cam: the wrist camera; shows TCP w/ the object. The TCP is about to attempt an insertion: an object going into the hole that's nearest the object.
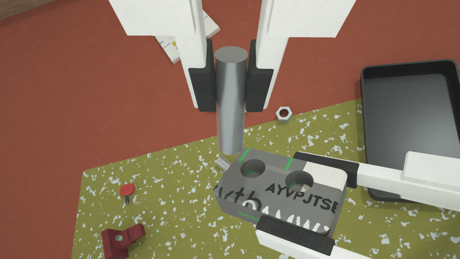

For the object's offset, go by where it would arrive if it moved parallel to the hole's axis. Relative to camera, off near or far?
Far
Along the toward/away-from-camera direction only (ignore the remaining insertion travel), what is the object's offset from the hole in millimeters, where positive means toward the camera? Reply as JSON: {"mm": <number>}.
{"mm": -1}
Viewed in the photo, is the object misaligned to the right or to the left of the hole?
Left
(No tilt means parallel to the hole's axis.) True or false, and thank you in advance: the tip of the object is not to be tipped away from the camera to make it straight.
True
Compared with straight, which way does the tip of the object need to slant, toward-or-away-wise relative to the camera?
Toward the camera
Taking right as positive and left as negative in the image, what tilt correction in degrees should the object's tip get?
12°
